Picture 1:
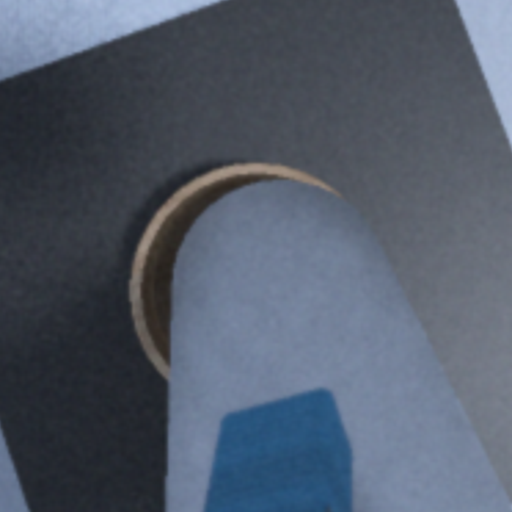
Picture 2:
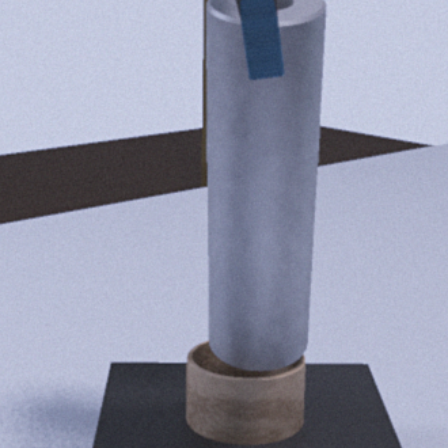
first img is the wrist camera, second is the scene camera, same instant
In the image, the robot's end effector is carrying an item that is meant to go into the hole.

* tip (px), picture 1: (280, 285)
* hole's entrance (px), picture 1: (256, 288)
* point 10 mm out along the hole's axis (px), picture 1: (254, 289)
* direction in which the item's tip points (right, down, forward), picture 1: [-0.12, -0.17, 0.98]
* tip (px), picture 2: (258, 339)
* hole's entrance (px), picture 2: (246, 356)
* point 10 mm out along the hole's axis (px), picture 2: (246, 332)
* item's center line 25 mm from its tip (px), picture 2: (259, 287)
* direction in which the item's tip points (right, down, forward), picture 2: [0.01, 0.85, 0.53]
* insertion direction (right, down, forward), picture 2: [-0.01, 0.97, 0.26]
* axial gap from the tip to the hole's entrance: 7.7 mm
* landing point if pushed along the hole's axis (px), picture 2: (257, 357)
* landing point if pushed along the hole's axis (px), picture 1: (281, 284)
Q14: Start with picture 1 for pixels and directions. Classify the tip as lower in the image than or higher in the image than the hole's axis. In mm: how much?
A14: higher, 0.7 mm
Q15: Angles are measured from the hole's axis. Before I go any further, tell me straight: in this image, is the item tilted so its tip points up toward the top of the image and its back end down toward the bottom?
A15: Yes
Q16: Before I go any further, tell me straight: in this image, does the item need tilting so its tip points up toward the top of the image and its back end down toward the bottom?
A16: No
